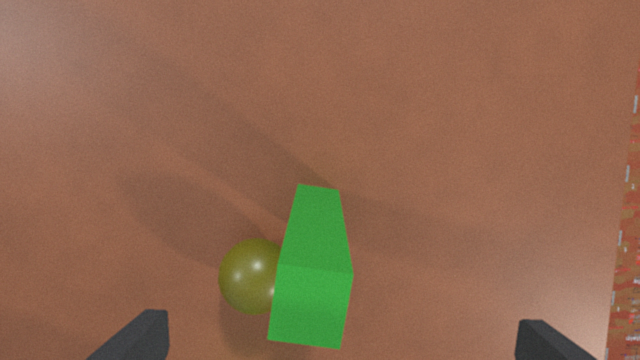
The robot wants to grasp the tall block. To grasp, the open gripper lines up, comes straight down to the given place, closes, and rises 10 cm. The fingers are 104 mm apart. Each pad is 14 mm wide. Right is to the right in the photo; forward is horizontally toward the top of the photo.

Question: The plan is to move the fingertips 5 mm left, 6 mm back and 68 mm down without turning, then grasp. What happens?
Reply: It's held firmly, and lifts cleanly.
